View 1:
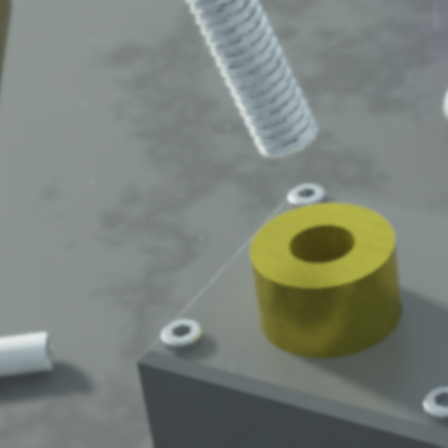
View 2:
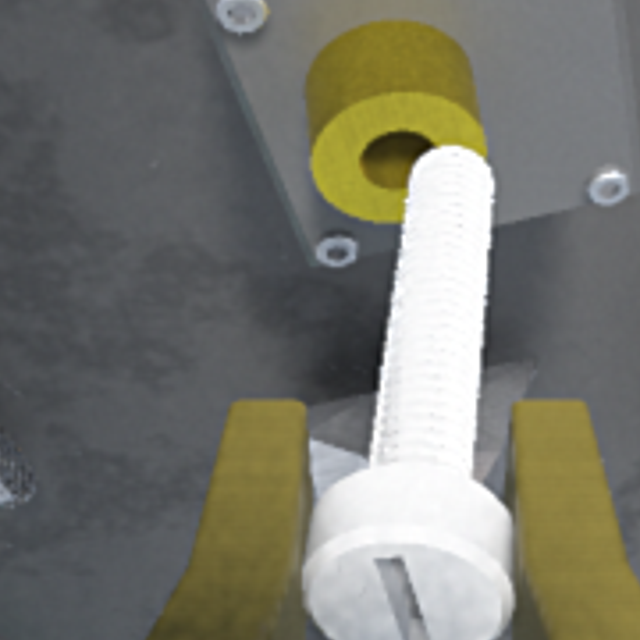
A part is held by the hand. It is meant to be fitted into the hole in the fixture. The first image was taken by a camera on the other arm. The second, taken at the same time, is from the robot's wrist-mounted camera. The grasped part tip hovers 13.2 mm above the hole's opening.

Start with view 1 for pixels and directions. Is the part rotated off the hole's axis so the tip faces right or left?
Right
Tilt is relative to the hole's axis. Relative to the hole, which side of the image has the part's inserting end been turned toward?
Right
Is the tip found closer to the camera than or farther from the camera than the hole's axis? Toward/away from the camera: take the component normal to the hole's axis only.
Farther
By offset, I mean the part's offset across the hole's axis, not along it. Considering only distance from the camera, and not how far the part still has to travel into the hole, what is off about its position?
It is too far from the camera
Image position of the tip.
(289, 140)
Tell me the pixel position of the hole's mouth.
(322, 243)
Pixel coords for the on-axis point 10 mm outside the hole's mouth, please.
(315, 189)
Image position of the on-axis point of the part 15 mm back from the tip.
(252, 61)
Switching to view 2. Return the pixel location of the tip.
(451, 181)
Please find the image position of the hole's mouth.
(399, 160)
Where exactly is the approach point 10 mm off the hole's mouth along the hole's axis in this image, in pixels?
(407, 218)
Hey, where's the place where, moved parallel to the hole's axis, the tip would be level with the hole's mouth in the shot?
(439, 103)
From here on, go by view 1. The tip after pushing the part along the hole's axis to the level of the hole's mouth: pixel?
(299, 210)
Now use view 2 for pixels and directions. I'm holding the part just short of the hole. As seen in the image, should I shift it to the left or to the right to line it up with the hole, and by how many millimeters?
To the left, 6.0 mm
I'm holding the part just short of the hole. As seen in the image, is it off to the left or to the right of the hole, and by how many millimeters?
To the right, 6.0 mm
